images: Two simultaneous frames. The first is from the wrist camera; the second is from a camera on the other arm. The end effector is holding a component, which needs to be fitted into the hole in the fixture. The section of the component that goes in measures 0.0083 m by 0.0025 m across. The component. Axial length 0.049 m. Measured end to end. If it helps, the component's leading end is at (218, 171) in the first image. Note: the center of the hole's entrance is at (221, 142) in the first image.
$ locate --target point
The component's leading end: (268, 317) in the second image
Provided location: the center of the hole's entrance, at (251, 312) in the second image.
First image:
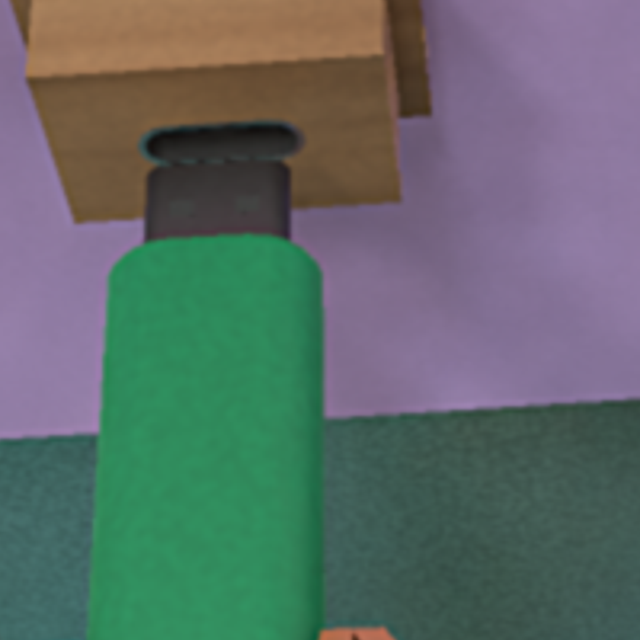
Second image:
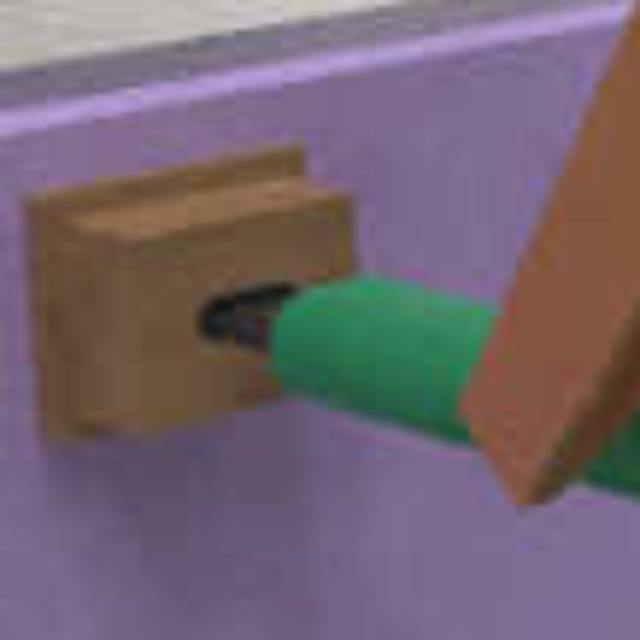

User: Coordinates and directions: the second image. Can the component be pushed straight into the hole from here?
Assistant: Yes. It's lined up and straight, so guide it straight in.

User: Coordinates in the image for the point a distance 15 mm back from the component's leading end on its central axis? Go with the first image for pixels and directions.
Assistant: (213, 397)

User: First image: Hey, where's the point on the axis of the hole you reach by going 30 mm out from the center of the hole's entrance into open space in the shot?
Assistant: (211, 617)

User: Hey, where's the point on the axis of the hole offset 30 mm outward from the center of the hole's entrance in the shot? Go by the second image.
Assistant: (545, 392)

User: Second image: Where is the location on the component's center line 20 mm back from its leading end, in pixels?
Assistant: (459, 370)

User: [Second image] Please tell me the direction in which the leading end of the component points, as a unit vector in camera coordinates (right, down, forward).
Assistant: [-0.67, -0.22, 0.71]

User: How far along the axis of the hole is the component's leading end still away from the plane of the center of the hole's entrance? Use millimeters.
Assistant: 2.1 mm

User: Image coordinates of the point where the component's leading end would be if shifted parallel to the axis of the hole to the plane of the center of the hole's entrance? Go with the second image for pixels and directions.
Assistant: (250, 312)

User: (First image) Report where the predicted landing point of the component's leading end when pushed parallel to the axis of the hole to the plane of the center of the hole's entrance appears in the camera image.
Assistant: (219, 143)
